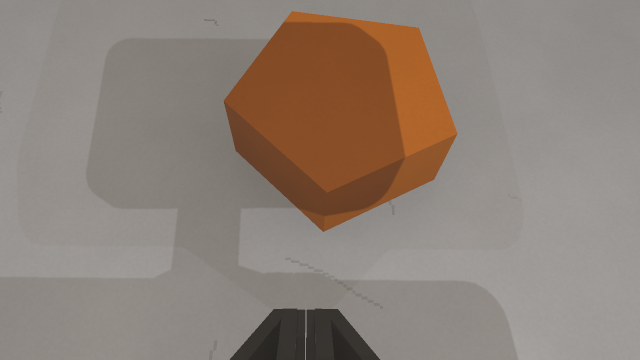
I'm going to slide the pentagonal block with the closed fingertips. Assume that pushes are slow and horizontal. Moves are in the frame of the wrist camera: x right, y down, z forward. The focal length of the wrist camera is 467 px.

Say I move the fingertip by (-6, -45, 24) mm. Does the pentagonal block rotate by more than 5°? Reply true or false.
true
